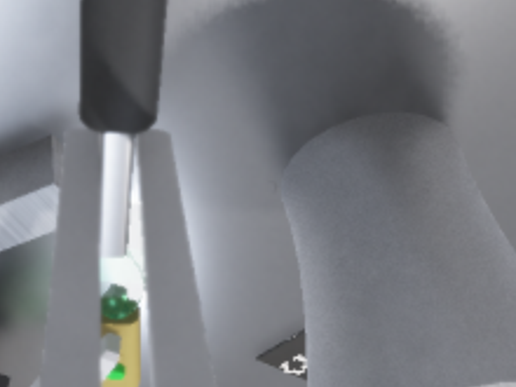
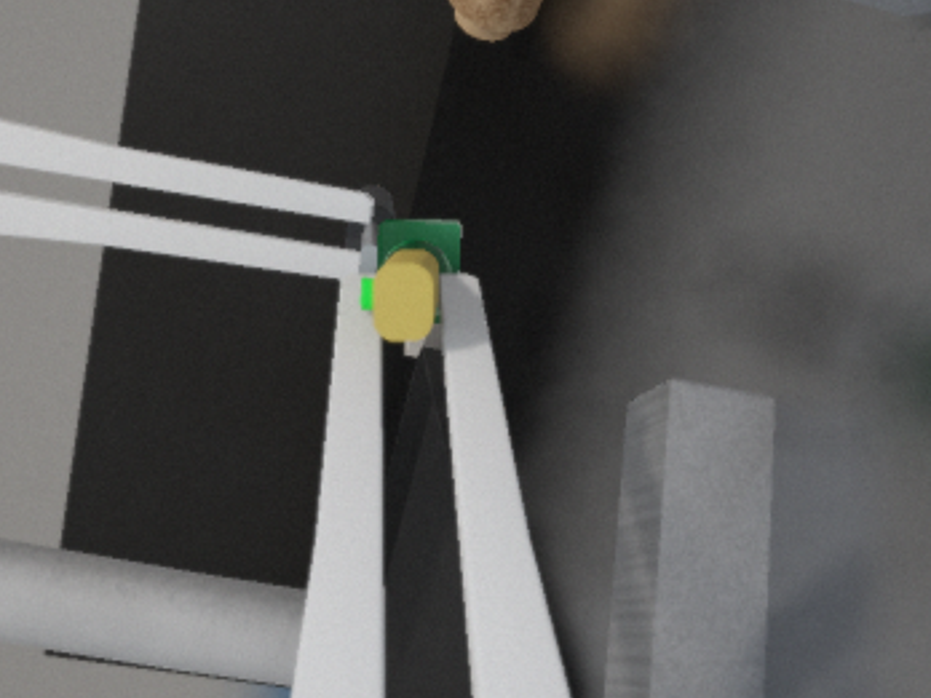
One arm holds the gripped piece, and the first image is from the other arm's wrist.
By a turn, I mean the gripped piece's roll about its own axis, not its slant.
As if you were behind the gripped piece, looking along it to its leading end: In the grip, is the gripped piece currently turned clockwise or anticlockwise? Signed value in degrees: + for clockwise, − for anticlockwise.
0

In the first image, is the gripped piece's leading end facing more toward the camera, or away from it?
Toward
